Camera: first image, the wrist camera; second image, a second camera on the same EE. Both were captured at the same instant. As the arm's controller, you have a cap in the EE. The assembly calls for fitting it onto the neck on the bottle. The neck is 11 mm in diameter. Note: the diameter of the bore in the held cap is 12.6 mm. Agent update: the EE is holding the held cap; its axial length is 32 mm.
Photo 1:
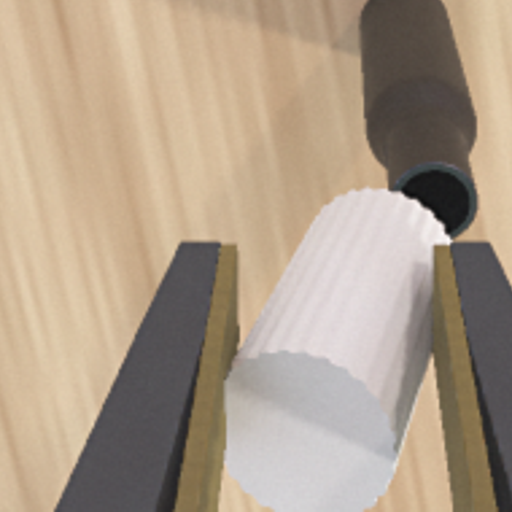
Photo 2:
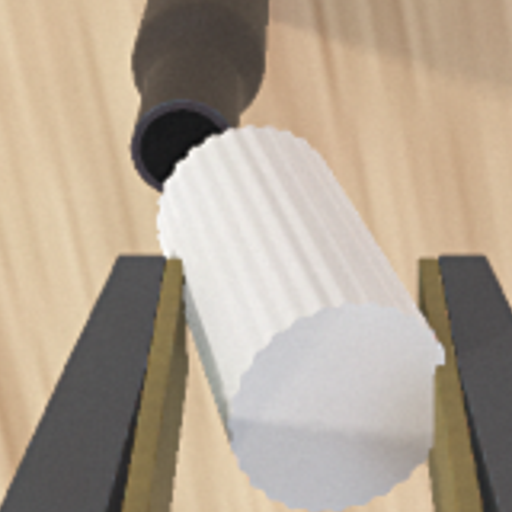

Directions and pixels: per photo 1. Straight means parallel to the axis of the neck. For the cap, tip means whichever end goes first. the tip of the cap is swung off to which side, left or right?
right

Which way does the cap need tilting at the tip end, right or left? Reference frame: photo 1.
Left
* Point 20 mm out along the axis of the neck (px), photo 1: (448, 292)
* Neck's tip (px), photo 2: (183, 150)
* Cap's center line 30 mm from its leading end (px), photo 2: (336, 396)
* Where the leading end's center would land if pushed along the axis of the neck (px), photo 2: (251, 149)
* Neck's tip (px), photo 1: (434, 203)
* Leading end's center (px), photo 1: (380, 258)

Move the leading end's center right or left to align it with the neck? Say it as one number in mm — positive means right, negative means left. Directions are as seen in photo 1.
7

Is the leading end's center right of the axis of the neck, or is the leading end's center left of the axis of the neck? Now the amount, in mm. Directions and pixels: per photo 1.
Left, 7 mm
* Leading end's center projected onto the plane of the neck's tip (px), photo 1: (376, 204)
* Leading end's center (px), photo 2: (247, 211)
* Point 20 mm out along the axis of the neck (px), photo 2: (165, 249)
